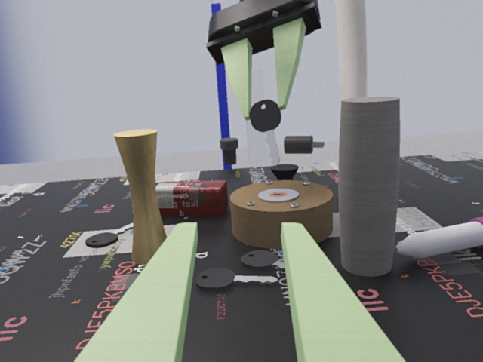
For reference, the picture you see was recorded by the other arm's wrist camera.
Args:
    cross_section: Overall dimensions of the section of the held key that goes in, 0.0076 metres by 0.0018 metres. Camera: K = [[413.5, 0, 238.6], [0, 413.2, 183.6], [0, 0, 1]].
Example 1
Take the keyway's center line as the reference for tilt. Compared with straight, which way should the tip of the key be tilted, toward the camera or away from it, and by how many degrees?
Away from the camera, 20°
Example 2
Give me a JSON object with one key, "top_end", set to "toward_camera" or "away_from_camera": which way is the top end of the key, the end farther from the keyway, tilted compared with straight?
{"top_end": "away_from_camera"}
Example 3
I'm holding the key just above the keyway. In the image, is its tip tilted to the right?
Yes
